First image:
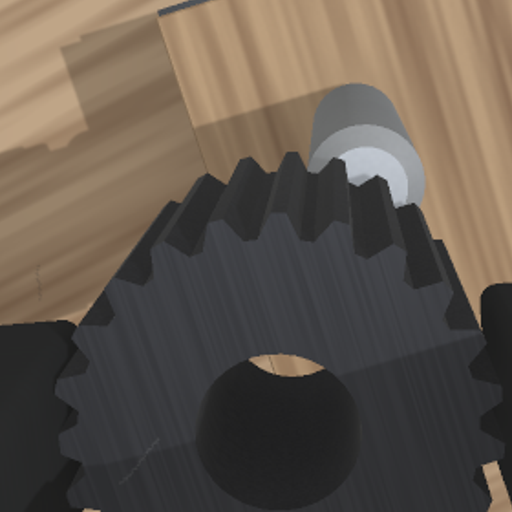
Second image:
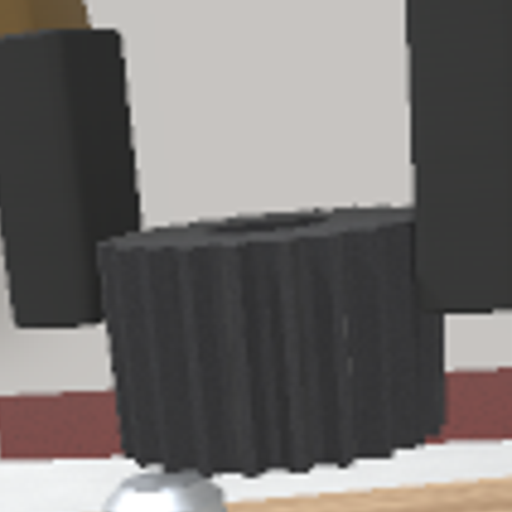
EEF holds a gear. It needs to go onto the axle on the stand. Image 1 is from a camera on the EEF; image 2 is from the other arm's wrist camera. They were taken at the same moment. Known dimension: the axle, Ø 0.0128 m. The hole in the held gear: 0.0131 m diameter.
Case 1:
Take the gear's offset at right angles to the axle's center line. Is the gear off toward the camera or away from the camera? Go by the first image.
away from the camera
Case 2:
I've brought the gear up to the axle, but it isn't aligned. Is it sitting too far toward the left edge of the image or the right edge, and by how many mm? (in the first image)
The left edge, 7.7 mm
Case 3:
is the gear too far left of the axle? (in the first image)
yes
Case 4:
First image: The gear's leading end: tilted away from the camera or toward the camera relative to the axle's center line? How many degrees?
0°
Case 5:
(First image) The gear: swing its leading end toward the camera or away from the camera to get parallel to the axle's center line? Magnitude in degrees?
0°
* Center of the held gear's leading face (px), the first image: (291, 317)
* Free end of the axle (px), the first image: (366, 188)
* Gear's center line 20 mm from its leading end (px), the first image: (280, 419)
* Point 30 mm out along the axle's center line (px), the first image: (384, 299)
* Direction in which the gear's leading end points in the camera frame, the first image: [0.01, -0.13, 0.99]
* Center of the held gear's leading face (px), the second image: (282, 433)
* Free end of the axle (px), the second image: (161, 480)
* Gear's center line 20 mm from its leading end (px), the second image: (267, 246)
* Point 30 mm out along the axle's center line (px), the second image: (128, 181)
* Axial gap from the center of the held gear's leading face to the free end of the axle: 1.8 mm
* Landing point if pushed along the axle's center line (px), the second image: (283, 449)
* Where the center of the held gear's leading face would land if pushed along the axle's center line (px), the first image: (292, 310)
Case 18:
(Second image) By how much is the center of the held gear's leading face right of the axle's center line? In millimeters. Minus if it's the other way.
13.4
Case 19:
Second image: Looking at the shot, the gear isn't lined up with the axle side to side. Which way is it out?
Right
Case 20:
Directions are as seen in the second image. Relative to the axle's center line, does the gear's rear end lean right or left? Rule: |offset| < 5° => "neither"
neither
